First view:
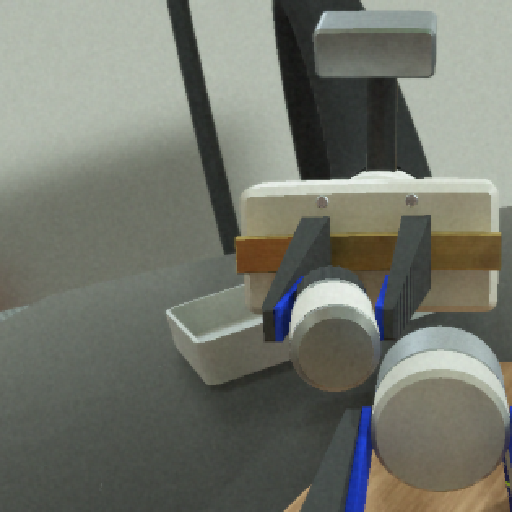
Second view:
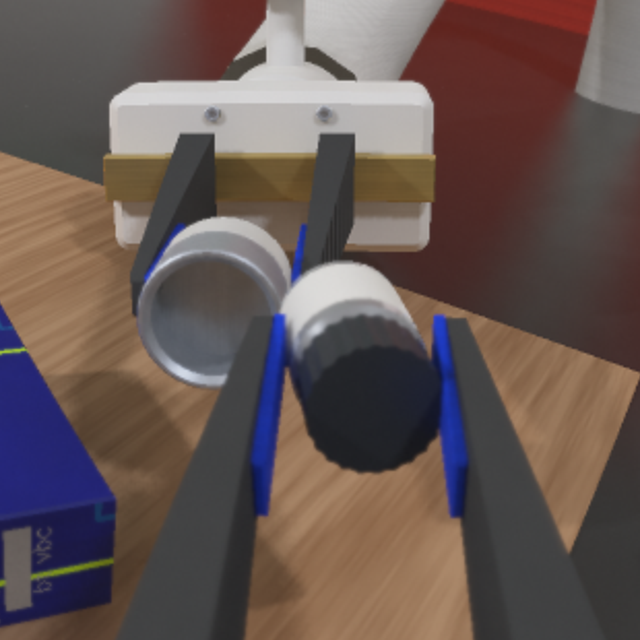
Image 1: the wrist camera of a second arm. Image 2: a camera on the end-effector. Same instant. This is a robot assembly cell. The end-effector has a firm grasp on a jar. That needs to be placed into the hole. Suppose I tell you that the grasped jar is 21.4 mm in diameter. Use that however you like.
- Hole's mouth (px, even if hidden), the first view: [440, 384]
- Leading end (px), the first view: [336, 353]
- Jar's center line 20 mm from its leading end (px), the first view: [332, 323]
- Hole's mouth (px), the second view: [209, 322]
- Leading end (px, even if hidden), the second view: [338, 315]
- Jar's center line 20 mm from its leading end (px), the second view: [356, 360]
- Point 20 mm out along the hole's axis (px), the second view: [193, 365]
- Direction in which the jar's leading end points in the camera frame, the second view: [-0.19, -0.39, 0.90]
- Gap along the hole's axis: 7.6 mm
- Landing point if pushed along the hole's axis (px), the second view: [339, 301]
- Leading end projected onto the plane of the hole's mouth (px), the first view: [332, 366]

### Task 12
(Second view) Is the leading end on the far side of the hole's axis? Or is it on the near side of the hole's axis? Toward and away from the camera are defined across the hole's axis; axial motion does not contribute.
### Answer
Near side

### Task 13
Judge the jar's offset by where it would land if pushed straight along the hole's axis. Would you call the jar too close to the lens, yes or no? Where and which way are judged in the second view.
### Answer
Yes

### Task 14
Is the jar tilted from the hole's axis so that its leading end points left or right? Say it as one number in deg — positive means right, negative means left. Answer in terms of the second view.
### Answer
-8.9

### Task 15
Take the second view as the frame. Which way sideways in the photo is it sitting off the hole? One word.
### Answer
right

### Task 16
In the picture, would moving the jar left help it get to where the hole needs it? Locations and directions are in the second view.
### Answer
Yes

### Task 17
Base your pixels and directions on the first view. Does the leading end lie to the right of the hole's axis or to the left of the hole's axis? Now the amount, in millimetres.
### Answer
24.4 mm left

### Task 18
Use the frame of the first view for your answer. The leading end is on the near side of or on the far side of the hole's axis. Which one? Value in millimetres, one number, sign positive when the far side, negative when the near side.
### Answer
-0.5
